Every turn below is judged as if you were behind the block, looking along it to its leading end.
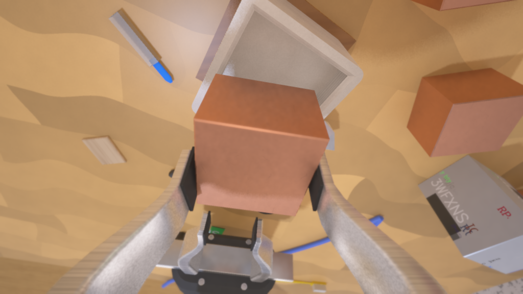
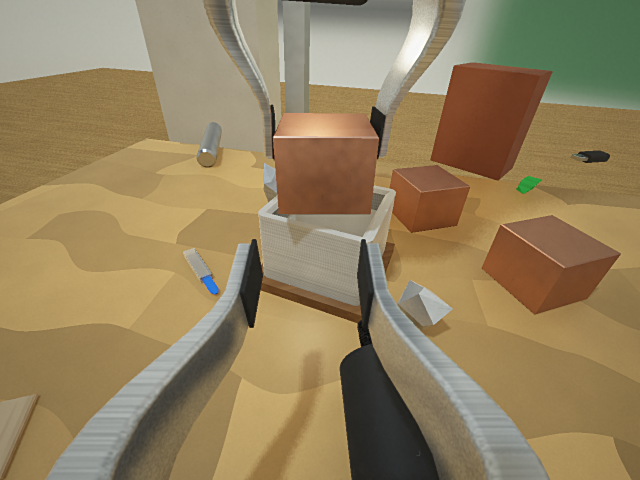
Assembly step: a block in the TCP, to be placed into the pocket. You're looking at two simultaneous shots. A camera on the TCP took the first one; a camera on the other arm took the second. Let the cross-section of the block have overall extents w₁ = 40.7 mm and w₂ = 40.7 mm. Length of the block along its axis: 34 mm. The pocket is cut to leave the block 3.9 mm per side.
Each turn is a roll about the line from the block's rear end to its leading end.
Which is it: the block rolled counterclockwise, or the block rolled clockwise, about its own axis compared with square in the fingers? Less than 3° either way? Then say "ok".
Clockwise
